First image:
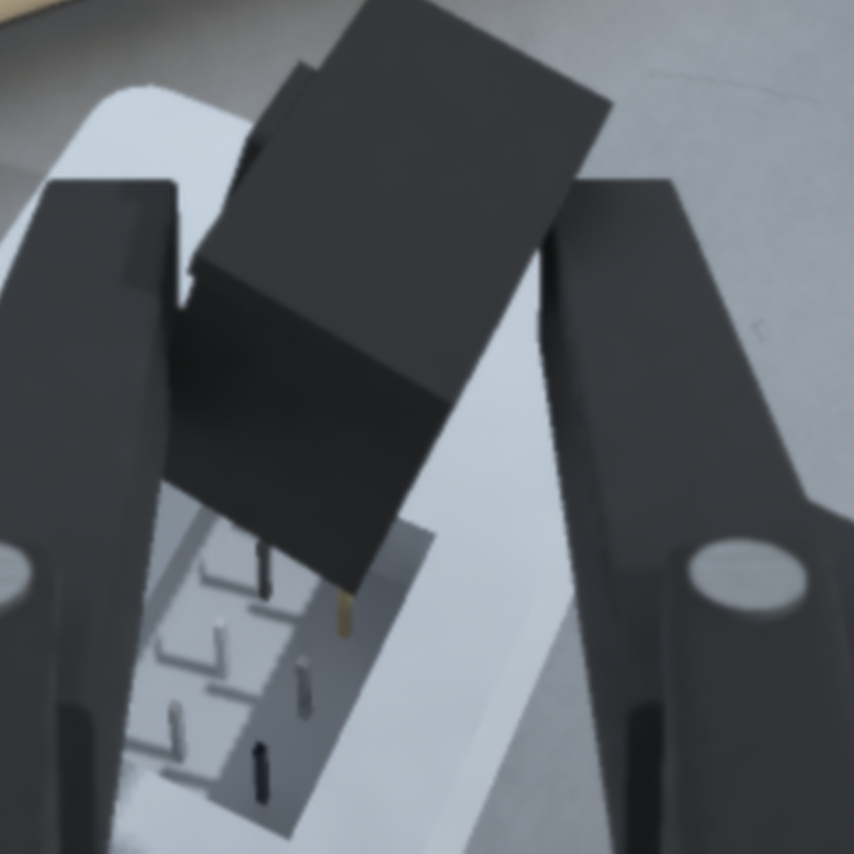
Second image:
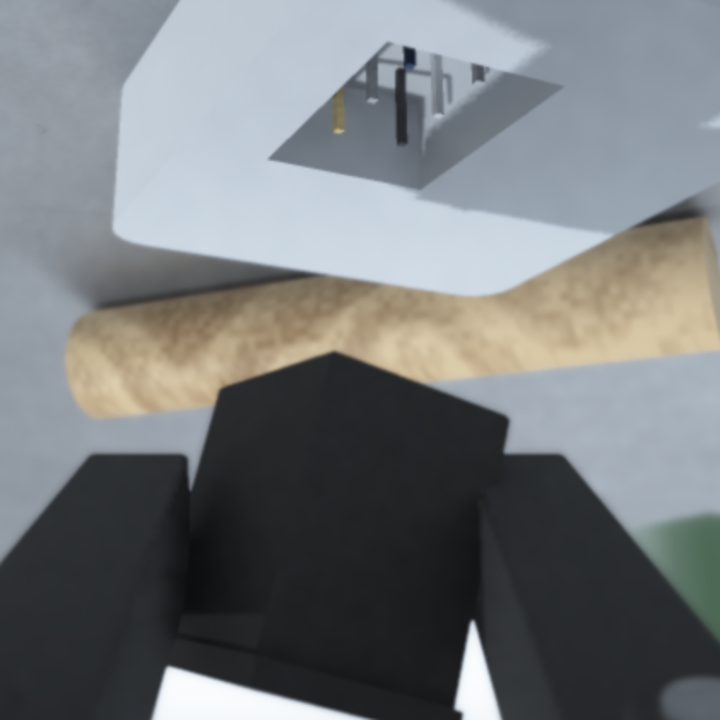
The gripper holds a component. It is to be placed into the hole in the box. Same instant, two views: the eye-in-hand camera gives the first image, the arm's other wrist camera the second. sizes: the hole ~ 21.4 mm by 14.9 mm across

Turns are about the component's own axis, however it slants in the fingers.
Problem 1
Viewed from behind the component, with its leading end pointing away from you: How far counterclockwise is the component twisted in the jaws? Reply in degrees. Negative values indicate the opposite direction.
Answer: -26.5
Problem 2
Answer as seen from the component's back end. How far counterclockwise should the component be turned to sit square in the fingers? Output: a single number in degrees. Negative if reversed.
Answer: 26.5
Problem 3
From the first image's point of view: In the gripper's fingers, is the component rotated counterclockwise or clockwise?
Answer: Clockwise
